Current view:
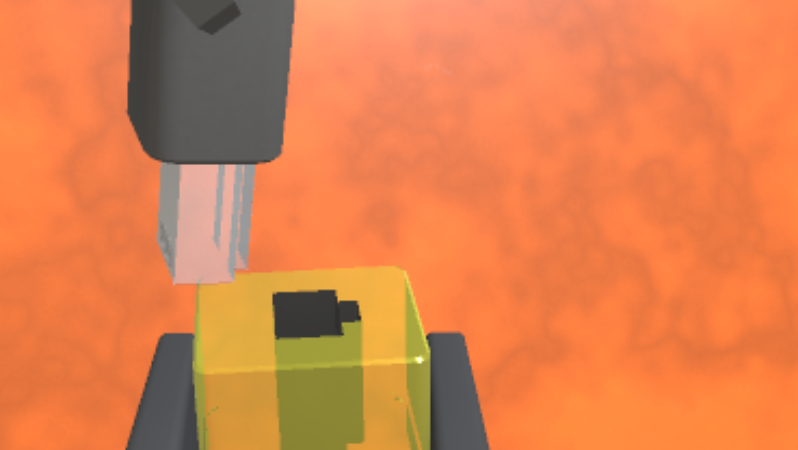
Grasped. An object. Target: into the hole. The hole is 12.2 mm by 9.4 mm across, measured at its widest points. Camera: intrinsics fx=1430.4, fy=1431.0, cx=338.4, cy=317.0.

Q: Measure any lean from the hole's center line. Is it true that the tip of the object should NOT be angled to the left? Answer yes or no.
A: yes
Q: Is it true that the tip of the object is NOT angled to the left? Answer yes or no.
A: no
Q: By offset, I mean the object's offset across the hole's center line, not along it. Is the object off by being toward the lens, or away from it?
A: Away from the lens, 7.3 mm.
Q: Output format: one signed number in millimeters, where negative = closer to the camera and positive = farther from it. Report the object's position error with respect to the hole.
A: 7.3
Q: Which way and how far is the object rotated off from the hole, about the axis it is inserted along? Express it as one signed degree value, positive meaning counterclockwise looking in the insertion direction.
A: +11.6°
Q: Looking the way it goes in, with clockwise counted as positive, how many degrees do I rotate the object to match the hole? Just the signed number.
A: +11.6
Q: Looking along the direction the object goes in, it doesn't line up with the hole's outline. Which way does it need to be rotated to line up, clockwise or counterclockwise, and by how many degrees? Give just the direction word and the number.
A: clockwise 11.6
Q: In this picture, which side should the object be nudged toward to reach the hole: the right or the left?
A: It should be nudged toward the right.
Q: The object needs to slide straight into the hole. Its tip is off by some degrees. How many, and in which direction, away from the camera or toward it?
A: 2.0 degrees, away from the camera.
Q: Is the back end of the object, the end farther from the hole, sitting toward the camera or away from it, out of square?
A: Toward the camera
